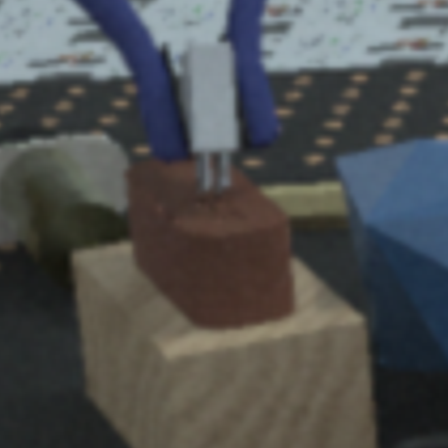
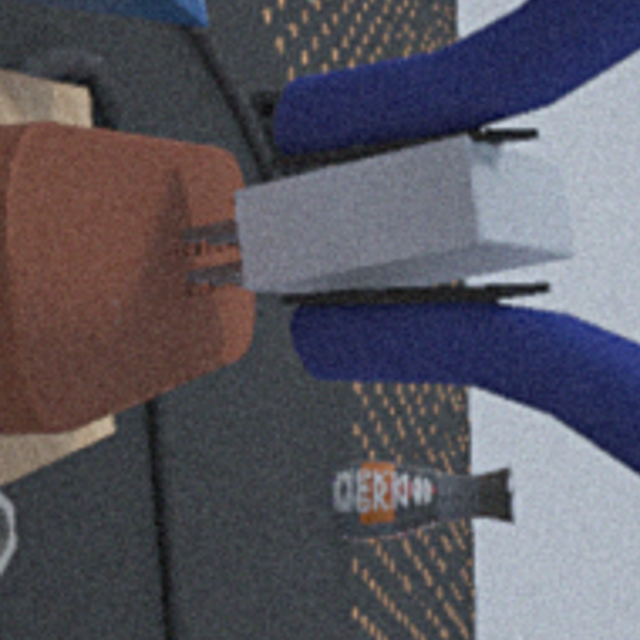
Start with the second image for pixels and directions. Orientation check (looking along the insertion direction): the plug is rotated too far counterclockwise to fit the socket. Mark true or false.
False
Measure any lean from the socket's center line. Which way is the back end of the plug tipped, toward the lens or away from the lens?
Toward the lens
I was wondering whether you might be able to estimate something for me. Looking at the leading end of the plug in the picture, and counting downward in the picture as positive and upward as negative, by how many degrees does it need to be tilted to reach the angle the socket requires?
-7°
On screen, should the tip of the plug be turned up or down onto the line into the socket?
up
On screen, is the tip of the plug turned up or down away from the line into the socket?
down
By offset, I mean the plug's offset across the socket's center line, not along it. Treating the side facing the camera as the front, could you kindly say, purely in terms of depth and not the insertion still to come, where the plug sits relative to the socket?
In front of it
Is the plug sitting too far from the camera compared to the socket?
No
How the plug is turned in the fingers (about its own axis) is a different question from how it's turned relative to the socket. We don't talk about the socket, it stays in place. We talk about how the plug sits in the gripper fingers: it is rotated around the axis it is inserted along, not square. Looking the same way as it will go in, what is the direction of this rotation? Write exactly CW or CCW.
CW
